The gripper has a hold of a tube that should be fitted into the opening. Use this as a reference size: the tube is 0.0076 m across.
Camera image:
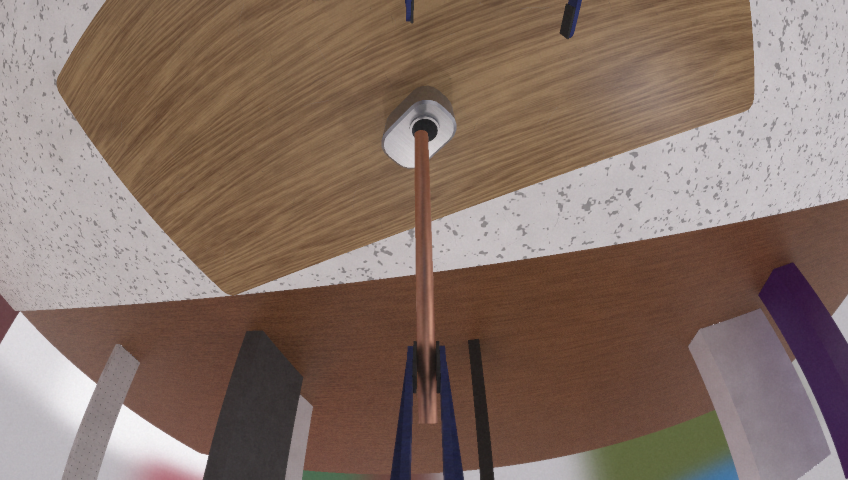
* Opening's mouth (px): (424, 130)
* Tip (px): (421, 134)
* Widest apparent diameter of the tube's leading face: 14 px
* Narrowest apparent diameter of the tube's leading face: 9 px
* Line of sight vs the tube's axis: 47°
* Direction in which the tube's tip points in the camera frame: [-0.02, -0.90, 0.43]
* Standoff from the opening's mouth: 14 mm
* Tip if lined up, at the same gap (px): (425, 140)
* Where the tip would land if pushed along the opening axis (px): (421, 125)
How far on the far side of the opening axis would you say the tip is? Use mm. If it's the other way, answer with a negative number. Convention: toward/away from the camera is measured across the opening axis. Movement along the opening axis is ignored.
-4
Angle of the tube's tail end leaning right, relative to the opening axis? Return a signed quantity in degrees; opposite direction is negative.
1
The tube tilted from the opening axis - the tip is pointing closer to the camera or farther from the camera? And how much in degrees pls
24° closer
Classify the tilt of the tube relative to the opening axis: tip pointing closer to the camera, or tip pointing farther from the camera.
Closer
